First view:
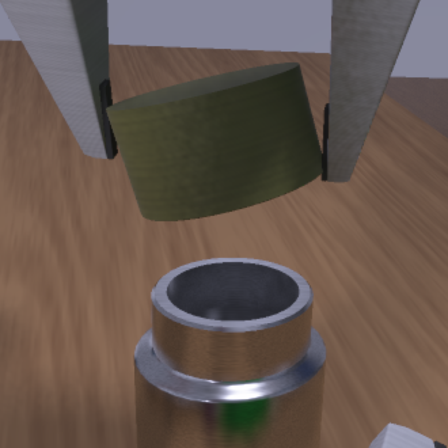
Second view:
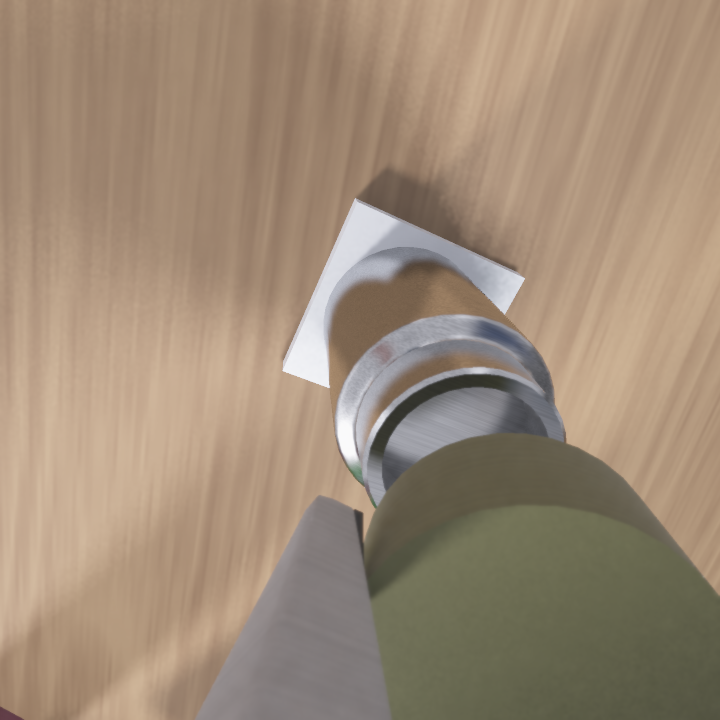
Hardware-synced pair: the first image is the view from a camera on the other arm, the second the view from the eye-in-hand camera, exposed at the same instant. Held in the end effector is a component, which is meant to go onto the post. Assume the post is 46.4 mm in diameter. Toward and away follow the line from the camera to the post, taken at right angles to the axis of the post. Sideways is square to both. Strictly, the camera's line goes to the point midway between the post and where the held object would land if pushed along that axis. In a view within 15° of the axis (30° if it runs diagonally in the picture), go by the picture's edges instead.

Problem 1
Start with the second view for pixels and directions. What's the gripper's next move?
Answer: Tilt the component's rear end 6° to the right and 17° away from the viewer, pivoting on its leading end. Move the component 0.0014 m to the right and 0.0008 m toward the viewer. Then slide it straight on.
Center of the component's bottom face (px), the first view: [235, 188]
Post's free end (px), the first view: [234, 289]
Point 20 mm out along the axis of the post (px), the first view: [235, 226]
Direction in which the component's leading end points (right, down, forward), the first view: [0.20, 0.93, 0.32]
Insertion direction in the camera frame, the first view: [-0.11, 0.92, 0.38]
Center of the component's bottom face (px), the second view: [508, 573]
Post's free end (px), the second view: [466, 464]
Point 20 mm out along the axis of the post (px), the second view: [493, 522]
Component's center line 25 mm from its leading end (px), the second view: [529, 673]
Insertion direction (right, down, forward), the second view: [-0.09, -0.40, 0.91]
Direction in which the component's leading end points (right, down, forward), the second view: [0.13, -0.18, 0.97]
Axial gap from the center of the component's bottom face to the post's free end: 0.0321 m
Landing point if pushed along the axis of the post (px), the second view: [462, 469]
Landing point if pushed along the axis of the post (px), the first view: [232, 291]
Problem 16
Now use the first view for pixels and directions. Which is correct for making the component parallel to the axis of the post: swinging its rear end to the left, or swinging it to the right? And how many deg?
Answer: Right, 17°
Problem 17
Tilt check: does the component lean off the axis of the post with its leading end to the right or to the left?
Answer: Right
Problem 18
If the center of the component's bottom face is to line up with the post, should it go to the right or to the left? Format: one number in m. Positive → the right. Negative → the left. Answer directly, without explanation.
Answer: 0.0004
